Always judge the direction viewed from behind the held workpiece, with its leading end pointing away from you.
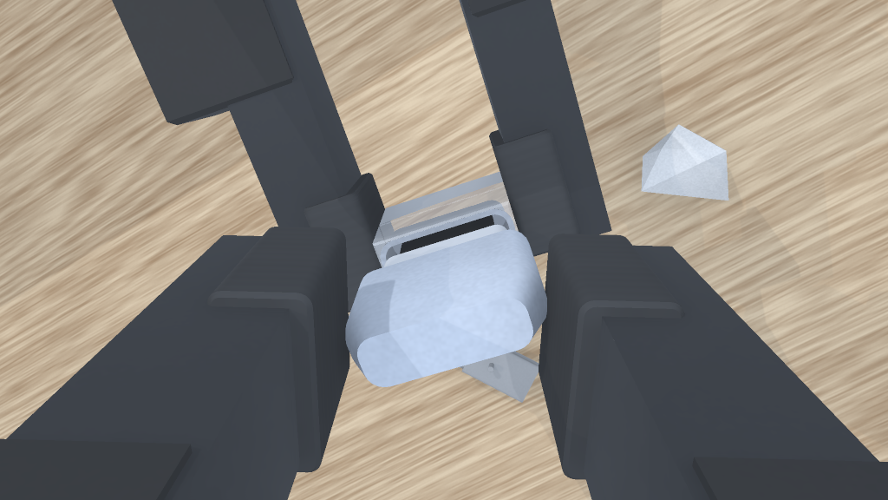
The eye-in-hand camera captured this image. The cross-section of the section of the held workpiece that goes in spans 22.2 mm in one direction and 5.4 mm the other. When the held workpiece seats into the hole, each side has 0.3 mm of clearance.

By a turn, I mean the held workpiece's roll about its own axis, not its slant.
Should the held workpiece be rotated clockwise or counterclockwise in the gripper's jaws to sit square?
Clockwise

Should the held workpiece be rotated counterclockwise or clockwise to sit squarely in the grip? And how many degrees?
20° clockwise
